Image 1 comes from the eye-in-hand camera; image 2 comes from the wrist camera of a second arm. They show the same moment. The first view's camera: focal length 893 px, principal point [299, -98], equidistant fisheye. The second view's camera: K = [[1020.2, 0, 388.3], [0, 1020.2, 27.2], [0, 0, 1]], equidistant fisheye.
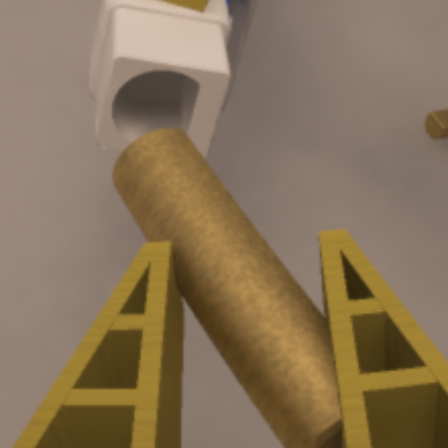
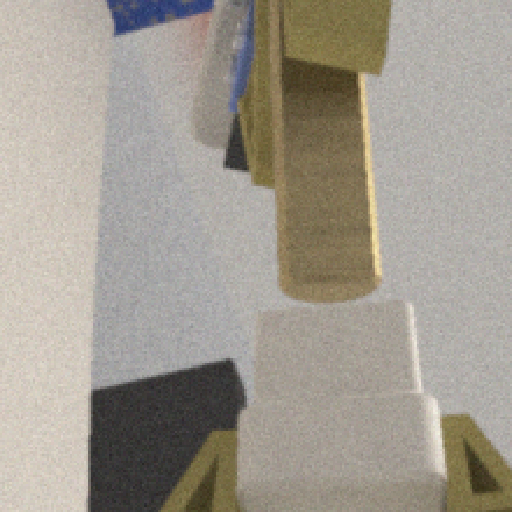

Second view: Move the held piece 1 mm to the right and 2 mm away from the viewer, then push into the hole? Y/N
No. That move goes the wrong way. Swing the held piece's back end 23° away from the viewer, pivoting on its tip. Twist it 8° clockwise, as seen from its back end. Shift the held piece 1 mm to the right and 2 mm toward the viewer. Then push it straight in.
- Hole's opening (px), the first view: [161, 111]
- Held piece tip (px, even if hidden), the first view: [153, 161]
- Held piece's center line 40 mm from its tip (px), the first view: [297, 367]
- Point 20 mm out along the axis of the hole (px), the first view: [167, 195]
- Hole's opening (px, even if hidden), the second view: [339, 351]
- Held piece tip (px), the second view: [330, 289]
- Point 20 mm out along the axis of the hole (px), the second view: [334, 237]
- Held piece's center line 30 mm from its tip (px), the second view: [318, 94]
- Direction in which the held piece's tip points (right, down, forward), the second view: [0.08, 0.84, -0.54]
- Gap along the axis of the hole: 12 mm
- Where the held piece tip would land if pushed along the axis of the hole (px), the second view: [333, 358]
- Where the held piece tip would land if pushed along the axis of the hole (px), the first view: [151, 114]
